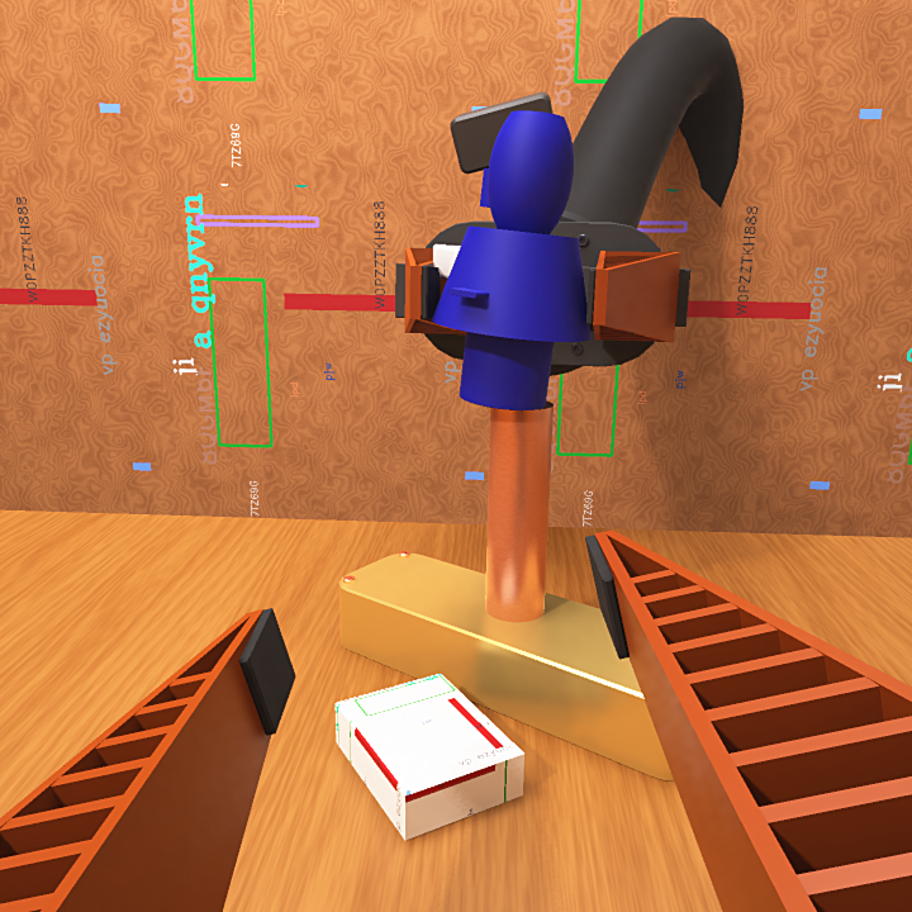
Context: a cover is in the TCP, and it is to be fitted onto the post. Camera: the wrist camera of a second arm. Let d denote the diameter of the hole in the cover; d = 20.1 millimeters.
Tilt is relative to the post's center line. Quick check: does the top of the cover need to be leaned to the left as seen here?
Yes.
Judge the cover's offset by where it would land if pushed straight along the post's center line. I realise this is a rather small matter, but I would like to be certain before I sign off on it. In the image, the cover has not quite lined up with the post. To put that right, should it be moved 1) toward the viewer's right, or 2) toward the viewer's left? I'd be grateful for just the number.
1
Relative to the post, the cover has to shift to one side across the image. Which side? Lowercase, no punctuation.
right
